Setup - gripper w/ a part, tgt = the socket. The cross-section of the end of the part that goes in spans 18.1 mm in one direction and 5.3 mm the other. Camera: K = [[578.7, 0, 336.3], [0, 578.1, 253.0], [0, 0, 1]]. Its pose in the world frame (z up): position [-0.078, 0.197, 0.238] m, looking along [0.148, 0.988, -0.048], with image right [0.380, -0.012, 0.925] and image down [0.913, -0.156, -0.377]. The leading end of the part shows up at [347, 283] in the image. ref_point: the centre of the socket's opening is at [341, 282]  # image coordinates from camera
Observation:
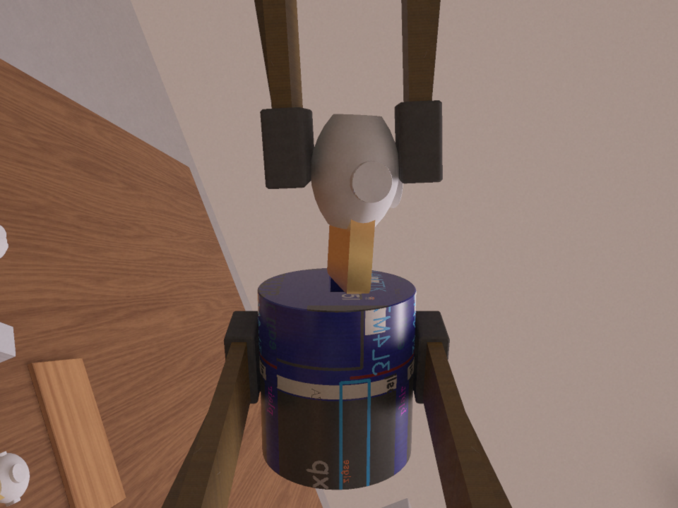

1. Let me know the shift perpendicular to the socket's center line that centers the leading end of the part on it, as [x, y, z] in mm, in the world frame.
[-2.4, 39.0, 0.6]
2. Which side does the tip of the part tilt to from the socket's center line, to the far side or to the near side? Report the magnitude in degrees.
0°
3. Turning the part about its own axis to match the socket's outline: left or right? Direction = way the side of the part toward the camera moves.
left
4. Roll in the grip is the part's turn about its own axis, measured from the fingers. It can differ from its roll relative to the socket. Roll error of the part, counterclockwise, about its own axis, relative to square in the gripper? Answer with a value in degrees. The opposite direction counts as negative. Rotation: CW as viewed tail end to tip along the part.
18
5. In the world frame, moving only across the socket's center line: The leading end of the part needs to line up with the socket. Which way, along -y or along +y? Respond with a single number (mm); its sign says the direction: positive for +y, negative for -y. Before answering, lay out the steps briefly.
Move right ≈ -1.4 mm, along [0.38, -0.03, 0.92]
Move to the far side ≈ 39.0 mm, along [-0.05, 1.00, 0.05]
y: -1.4 × -0.03 + 39.0 × 1.0 = 39.0 mm
So: 39.0
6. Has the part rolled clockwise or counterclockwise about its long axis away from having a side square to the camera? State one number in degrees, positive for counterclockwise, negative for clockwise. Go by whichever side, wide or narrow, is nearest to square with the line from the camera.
16
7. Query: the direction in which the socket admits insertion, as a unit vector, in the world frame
[0.92, 0.06, -0.38]
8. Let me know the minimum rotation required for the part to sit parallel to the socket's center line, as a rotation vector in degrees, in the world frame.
[0, -3, 0]
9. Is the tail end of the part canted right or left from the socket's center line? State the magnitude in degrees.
3° right
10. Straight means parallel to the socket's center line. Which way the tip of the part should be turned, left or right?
It should be turned to the right.
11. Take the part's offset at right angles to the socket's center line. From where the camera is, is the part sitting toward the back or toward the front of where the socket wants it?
front
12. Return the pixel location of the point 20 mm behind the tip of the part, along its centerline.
[352, 196]
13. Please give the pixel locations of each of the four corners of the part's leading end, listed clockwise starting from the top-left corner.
[327, 273], [347, 273], [369, 293], [346, 293]
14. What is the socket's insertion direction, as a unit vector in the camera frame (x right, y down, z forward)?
[0.00, 0.98, 0.22]
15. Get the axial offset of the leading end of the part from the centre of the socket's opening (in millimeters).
10.6
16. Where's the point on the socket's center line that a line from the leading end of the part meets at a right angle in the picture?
[342, 247]
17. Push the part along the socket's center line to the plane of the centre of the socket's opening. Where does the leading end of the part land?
[347, 326]
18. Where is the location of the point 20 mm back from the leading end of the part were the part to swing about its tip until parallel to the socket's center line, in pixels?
[347, 195]
